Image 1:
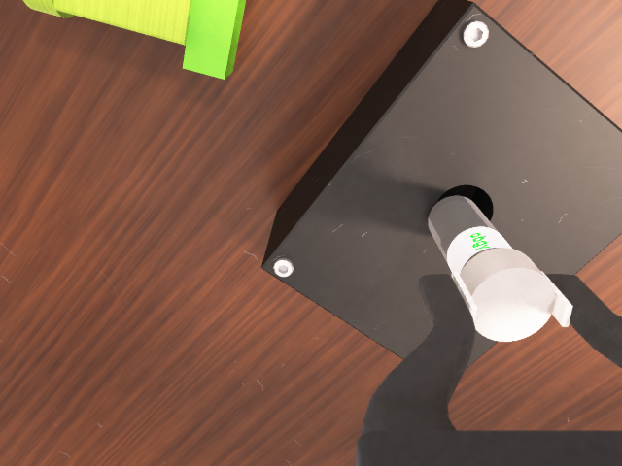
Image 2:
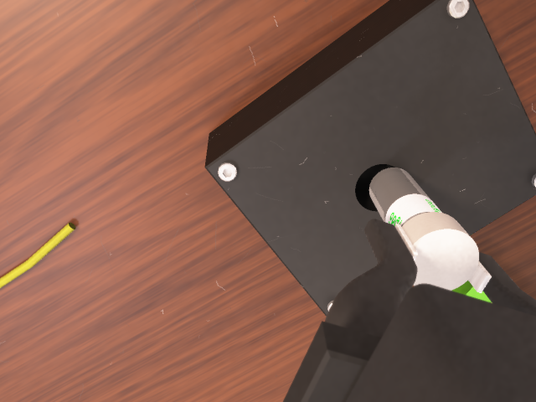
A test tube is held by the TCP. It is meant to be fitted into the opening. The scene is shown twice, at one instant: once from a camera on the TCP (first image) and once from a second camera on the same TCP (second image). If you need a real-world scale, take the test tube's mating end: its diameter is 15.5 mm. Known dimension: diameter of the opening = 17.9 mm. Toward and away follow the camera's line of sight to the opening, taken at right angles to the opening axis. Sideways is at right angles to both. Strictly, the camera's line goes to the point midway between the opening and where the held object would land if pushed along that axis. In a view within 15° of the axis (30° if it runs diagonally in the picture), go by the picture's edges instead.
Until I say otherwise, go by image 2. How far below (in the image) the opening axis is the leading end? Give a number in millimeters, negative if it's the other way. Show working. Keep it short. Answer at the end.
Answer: Leading end at (390, 187), opening at (380, 188)
Gap along the axis ≈ 1.0 mm
Pushed straight in, it lands at (389, 186)
Its miss has a component of 1.6 px up in the image
Scale that way ≈ 2.66 px/mm
Offset = 1.6 / 2.66 = 0.6 mm
Answer: -0.6
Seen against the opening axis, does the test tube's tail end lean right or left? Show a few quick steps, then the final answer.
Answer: Leading end at (390, 187)
50 mm back along its center line: (440, 259)
If it were straight, that would be at (455, 255)
The difference has a component of 14.2 px left
At about 3.82 px/mm, that's 14.2 / 3.82 = 3.7 mm
Its tail end leans asin(3.7 / 50) = 4° that way, so its leading end points right
Answer: left
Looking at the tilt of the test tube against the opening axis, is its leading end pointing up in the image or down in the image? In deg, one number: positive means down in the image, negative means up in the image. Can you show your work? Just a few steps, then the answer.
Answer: Leading end at (390, 187)
50 mm back along its center line: (440, 259)
If it were straight, that would be at (455, 255)
The difference has a component of 3.8 px down in the image
At about 3.51 px/mm, that's 3.8 / 3.51 = 1.1 mm
Its tail end leans asin(1.1 / 50) = 1° that way, so its leading end points up in the image
Answer: -1
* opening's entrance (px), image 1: (463, 212)
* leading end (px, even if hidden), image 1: (452, 218)
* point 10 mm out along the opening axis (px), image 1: (470, 226)
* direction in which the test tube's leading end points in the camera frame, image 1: [0.00, -0.41, 0.91]
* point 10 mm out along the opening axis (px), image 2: (389, 198)
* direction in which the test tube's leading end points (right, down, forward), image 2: [0.00, -0.41, 0.91]
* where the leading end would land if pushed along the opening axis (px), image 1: (452, 217)
